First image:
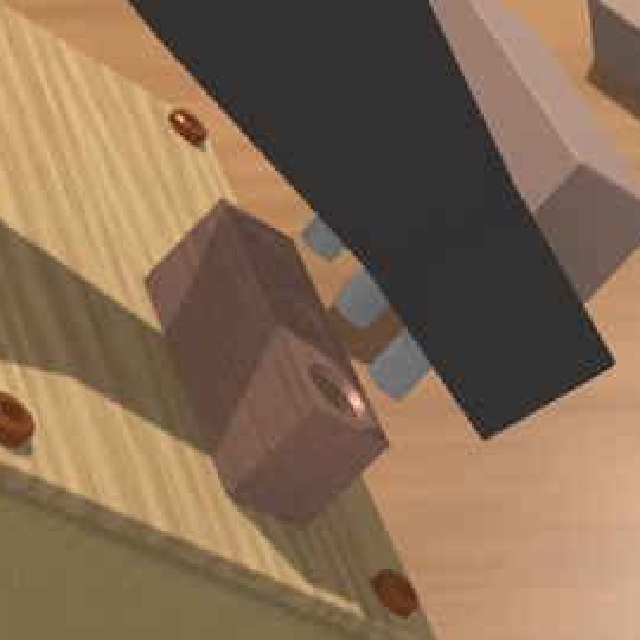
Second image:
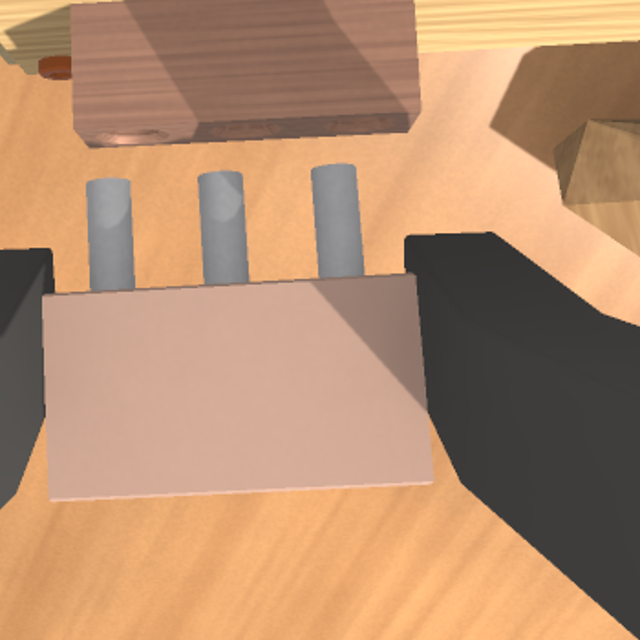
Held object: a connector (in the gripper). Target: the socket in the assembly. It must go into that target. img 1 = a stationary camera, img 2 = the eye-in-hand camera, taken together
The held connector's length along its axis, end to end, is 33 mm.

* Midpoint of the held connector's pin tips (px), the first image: (350, 312)
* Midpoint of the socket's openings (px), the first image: (303, 316)
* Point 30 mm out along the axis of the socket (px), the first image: (497, 120)
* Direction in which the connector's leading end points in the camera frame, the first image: [-0.67, 0.72, 0.20]
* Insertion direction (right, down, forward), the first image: [-0.70, 0.69, 0.19]
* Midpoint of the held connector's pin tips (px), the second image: (220, 175)
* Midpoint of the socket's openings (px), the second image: (245, 130)
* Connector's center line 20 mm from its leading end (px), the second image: (231, 363)
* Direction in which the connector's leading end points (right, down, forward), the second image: [-0.05, -0.98, 0.18]
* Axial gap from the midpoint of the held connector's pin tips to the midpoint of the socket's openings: 4.4 mm
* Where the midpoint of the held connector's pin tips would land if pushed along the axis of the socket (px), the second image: (218, 135)
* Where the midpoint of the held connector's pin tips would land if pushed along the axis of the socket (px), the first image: (322, 340)
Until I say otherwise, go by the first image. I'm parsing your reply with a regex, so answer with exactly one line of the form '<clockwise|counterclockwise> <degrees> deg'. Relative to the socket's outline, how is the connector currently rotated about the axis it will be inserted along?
clockwise 2 deg
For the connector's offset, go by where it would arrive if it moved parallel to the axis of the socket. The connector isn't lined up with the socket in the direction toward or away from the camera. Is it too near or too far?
Too near
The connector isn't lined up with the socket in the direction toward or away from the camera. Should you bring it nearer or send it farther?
Farther
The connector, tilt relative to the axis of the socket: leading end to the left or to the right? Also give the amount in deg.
2 degrees right
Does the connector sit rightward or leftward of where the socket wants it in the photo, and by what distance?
Rightward, 3.2 mm
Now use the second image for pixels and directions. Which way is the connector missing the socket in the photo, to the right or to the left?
It's missing it to the left.
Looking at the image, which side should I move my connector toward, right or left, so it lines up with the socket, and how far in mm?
Right, 2.9 mm
